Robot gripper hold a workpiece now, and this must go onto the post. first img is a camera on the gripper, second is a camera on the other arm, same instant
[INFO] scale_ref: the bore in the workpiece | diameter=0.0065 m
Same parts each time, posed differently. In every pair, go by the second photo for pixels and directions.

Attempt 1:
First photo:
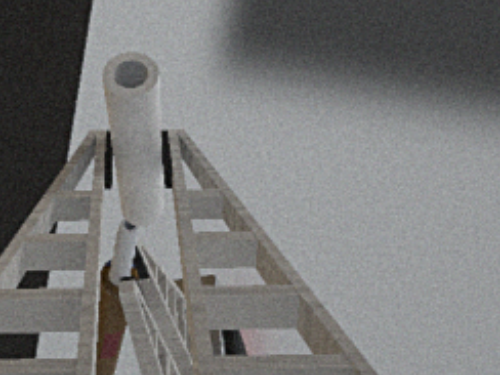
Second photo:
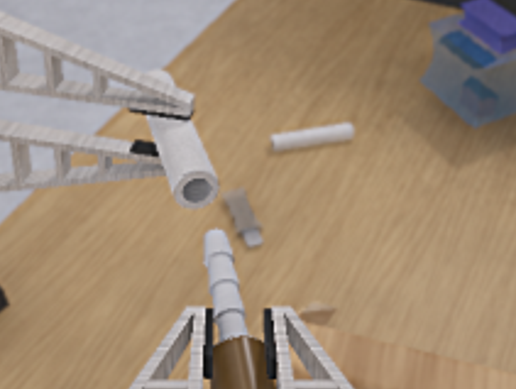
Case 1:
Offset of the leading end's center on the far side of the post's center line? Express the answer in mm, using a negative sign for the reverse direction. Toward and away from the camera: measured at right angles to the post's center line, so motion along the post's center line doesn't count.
-2.1
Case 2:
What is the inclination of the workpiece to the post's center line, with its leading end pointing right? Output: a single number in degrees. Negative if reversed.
7
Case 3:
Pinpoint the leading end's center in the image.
(196, 190)
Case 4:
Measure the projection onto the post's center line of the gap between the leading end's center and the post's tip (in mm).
12.6

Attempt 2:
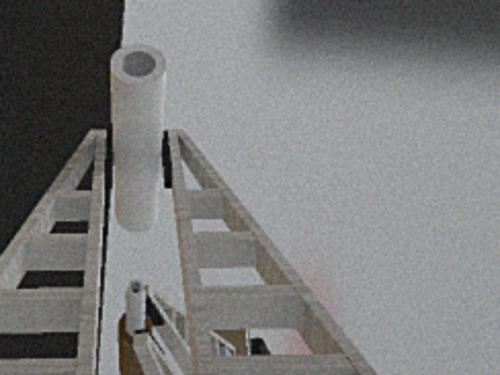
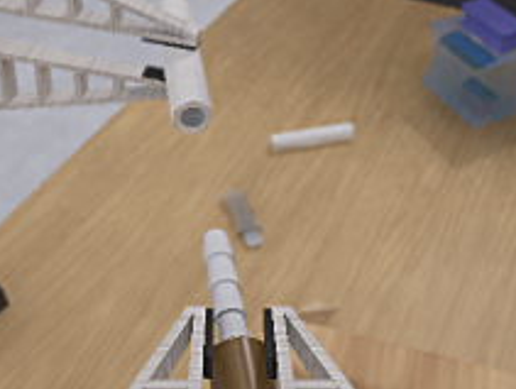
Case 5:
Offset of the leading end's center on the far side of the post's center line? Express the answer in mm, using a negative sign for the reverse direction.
0.0
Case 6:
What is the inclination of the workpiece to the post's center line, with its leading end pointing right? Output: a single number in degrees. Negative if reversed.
0
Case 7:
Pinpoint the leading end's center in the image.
(192, 117)
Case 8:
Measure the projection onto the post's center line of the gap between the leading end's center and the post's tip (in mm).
40.8

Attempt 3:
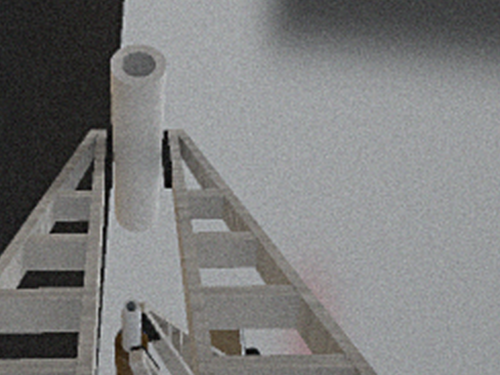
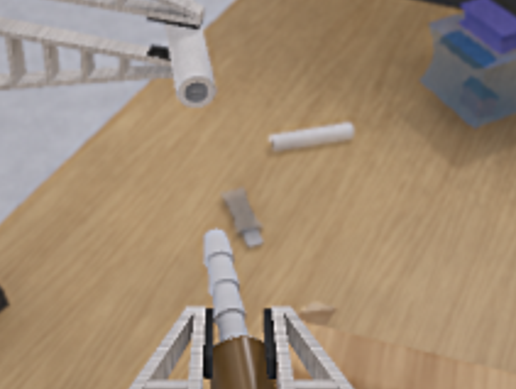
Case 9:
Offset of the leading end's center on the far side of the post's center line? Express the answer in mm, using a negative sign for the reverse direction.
-0.9
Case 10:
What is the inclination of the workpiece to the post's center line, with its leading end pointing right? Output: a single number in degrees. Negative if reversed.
0
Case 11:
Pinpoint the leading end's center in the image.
(196, 92)
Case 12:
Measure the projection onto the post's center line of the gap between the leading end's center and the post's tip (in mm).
49.7
